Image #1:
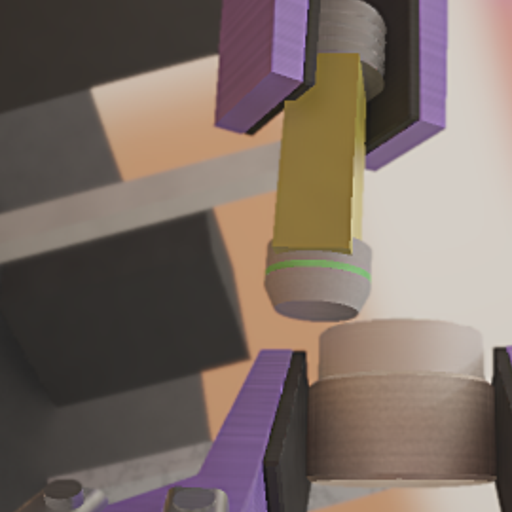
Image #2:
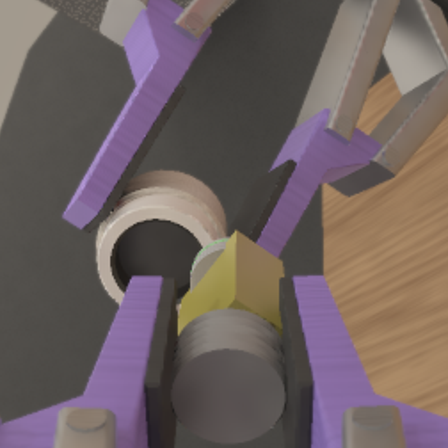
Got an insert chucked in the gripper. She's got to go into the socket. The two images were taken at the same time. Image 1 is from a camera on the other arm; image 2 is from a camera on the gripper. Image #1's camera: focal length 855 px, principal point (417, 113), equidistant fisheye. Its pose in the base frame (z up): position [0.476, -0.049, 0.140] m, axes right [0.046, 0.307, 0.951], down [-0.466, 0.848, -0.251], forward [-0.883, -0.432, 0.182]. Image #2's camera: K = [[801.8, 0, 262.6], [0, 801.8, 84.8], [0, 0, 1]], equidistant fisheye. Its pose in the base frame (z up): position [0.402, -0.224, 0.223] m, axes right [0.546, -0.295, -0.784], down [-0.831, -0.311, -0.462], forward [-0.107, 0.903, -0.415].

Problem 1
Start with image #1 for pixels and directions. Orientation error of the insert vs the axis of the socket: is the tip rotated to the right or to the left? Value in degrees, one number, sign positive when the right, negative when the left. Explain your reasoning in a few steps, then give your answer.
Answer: Tip at (316, 311)
50 mm back along its center line: (333, 37)
If it were straight, that would be at (328, 35)
The difference has a component of 4.8 px to the right
At about 5.6 px/mm, that's 4.8 / 5.6 = 0.9 mm
Its tail end leans asin(0.9 / 50) = 1° that way, so its tip points to the left
Final answer: -1
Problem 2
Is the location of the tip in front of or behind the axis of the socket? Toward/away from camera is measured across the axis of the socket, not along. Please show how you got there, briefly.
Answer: Image #1: tip at (316, 311), socket at (401, 337)
Image #2: tip at (231, 268), socket at (158, 264)
Let g be the gap along the axis, d the offset away from image #1's camera, and s the offset to the right in image #1
s ≈ -13.5 mm
In image #1 it looks 3.8 mm out along the axis: 0.97 g - 0.22 d - 0.01 s = 3.8
In image #2 it looks -2.5 mm out along the axis: 0.38 g + 0.88 d - 0.3 s = -2.5
Solving: g = 1.9 mm, d = -8.3 mm
Final answer: In front
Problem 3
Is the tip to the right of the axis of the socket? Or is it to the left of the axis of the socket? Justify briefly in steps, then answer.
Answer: Tip at (316, 311), socket at (401, 337)
Gap along the axis ≈ 1.8 mm
Pushed straight in, it lands at (315, 323)
Its miss has a component of 85.7 px to the left
Scale that way ≈ 6.37 px/mm
Offset = 85.7 / 6.37 = 13.5 mm
Final answer: Left
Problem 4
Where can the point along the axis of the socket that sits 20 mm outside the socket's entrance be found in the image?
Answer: (401, 222)
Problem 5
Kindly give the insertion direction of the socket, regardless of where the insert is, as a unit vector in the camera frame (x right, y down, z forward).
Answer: [0.01, 0.88, -0.47]
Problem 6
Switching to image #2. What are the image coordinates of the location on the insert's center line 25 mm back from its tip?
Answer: (230, 318)
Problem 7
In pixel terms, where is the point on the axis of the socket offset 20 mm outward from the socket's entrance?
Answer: (150, 303)
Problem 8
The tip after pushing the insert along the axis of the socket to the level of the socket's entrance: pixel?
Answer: (231, 264)
